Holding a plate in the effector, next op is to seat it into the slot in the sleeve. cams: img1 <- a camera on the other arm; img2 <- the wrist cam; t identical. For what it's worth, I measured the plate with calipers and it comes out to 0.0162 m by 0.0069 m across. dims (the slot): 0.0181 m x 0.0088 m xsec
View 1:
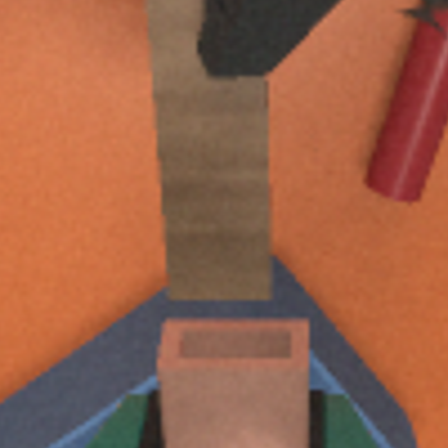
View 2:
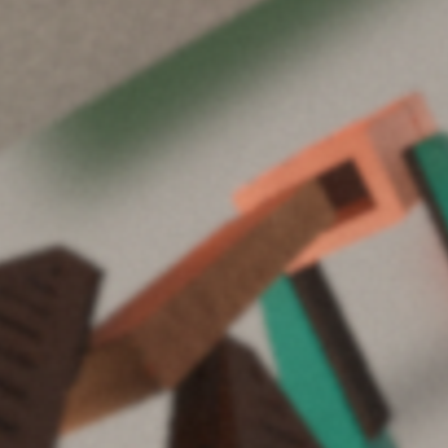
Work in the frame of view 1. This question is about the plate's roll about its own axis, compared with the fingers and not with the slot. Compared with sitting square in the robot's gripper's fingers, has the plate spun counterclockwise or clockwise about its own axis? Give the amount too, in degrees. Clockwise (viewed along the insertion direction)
24° clockwise
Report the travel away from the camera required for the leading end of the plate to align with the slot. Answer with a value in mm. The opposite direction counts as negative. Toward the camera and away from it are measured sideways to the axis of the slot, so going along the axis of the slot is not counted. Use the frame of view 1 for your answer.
-1.4
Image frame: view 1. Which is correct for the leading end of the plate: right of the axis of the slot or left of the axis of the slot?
Left
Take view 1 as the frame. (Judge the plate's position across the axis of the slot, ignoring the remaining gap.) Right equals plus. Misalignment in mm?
-1.9 mm
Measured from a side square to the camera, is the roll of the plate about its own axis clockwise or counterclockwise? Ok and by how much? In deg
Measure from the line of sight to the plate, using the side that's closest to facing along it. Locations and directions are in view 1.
3° clockwise
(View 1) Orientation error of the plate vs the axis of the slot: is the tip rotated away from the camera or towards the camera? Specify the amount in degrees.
2° away
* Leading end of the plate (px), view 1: (221, 289)
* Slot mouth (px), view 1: (235, 343)
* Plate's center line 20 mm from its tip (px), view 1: (215, 176)
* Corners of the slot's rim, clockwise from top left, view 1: (181, 329), (290, 329), (290, 358), (177, 358)
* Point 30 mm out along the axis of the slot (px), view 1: (228, 174)
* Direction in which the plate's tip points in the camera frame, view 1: [0.00, 0.80, 0.60]
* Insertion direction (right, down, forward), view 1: [0.00, 0.83, 0.56]
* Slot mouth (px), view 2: (315, 206)
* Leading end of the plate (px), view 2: (280, 220)
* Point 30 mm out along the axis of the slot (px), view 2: (241, 264)
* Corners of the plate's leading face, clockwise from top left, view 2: (225, 222), (314, 175), (337, 217), (248, 262)
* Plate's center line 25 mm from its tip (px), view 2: (214, 279)
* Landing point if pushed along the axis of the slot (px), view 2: (301, 204)
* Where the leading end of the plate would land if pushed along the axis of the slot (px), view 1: (223, 339)
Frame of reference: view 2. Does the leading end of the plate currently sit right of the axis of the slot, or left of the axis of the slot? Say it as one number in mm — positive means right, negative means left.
-2.3
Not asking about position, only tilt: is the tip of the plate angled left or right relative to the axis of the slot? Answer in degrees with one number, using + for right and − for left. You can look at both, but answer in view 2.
-1
